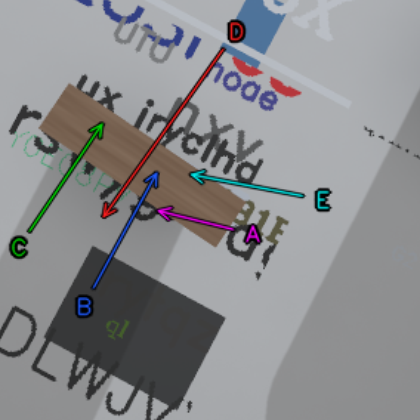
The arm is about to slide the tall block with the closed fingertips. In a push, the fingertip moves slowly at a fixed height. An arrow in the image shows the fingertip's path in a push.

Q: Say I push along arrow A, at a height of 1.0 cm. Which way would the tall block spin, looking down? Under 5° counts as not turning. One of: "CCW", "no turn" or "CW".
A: CW
